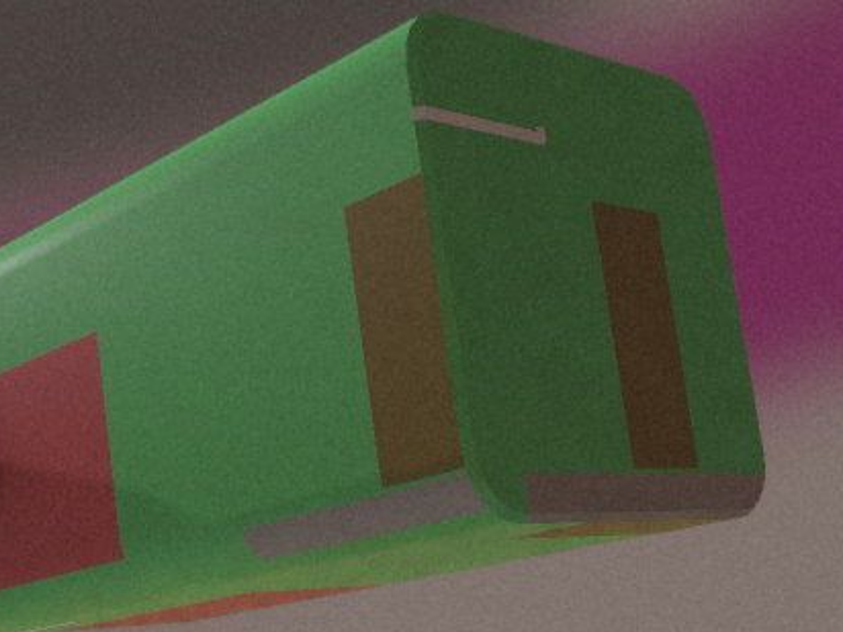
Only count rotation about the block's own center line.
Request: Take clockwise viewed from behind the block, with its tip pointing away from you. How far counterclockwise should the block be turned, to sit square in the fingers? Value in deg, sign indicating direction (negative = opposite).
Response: -6
